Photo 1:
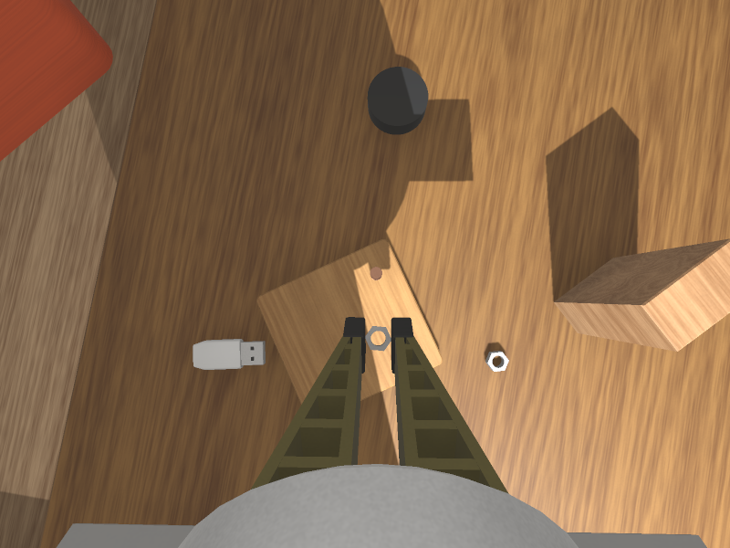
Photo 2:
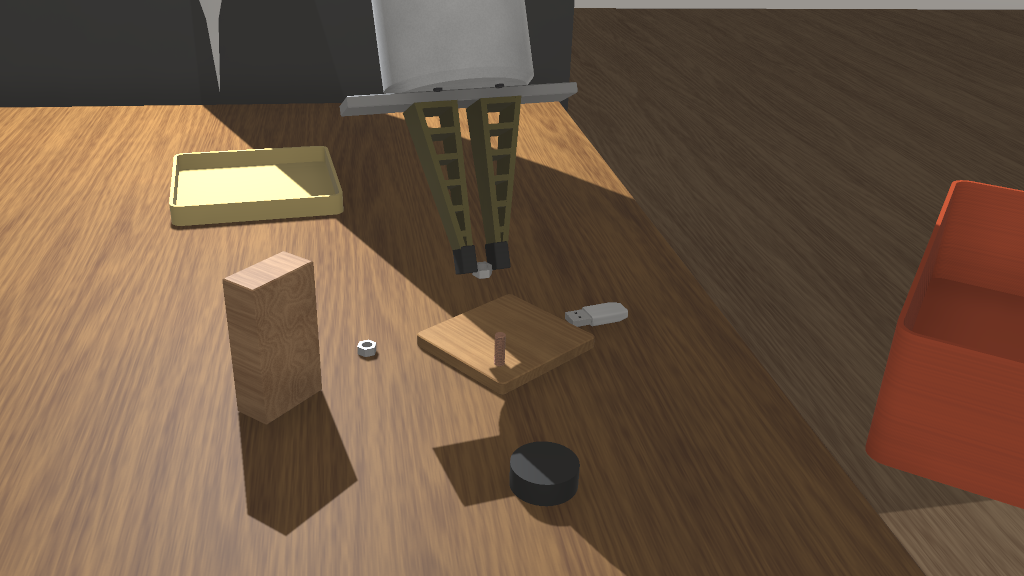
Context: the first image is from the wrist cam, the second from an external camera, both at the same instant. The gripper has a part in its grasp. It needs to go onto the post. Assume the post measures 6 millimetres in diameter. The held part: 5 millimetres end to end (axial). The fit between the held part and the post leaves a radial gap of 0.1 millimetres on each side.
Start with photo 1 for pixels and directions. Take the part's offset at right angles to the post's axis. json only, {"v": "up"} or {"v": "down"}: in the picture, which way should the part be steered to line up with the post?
{"v": "up"}

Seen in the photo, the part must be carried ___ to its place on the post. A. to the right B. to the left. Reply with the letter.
B
